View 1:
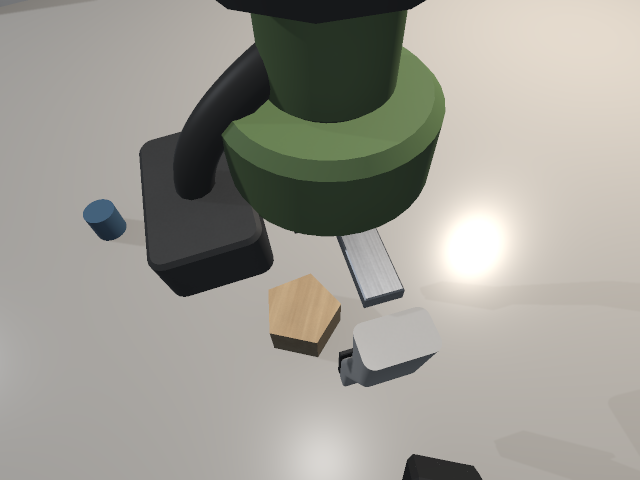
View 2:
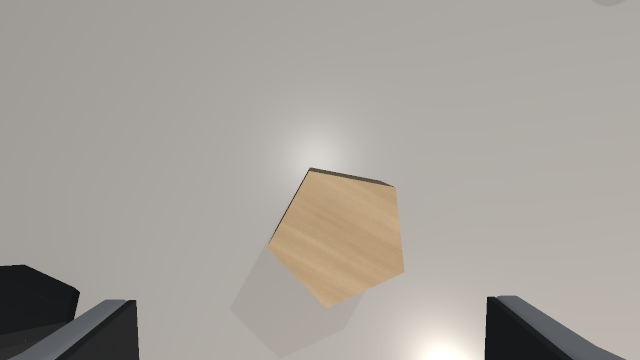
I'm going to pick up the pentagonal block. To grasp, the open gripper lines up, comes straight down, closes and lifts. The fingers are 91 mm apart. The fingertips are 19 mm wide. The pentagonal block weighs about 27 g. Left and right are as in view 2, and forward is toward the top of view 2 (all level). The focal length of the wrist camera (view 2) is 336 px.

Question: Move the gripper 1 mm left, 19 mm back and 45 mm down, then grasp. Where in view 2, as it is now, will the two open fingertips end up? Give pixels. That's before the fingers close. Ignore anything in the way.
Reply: (197, 316) and (423, 314)

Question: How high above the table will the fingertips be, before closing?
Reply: 15 mm

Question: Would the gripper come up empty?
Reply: Yes.
